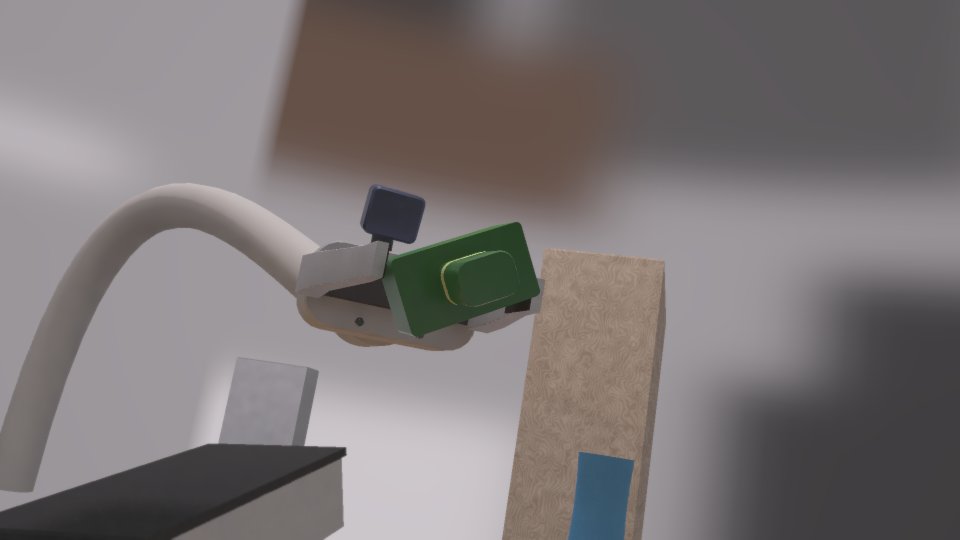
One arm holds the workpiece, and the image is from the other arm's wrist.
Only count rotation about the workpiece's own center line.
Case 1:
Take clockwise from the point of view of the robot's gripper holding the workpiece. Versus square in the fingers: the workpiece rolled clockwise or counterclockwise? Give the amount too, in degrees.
clockwise, 29°

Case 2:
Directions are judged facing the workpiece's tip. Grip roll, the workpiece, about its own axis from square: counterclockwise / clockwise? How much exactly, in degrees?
counterclockwise, 29°

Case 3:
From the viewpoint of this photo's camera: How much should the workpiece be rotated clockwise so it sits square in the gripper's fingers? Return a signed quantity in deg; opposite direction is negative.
29
